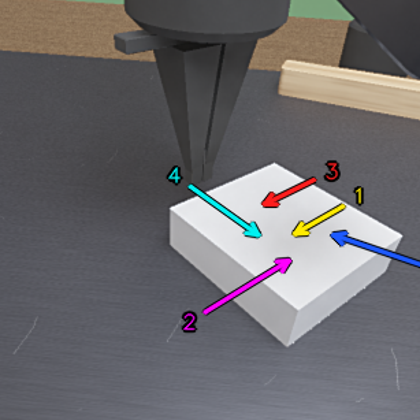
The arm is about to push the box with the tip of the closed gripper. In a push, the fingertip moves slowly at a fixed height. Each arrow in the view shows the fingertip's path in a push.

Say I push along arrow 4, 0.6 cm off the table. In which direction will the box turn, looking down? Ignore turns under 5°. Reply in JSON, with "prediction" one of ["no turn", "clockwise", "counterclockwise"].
{"prediction": "no turn"}
